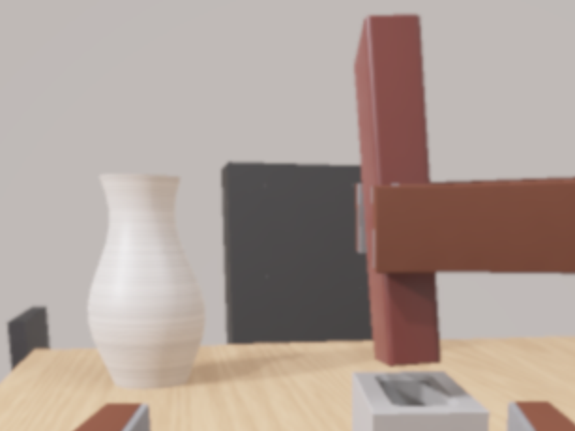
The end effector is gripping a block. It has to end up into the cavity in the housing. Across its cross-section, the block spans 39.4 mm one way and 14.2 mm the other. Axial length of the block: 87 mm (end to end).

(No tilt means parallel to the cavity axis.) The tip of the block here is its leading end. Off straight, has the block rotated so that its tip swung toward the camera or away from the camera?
Toward the camera
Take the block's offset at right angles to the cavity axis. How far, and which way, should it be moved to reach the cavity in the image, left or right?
2.4 mm right
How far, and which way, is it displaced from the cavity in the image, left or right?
2.4 mm left
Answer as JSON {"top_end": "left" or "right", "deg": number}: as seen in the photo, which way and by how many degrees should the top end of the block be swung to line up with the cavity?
{"top_end": "right", "deg": 5}
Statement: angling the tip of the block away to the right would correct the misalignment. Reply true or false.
false
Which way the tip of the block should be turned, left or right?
It should be turned to the left.
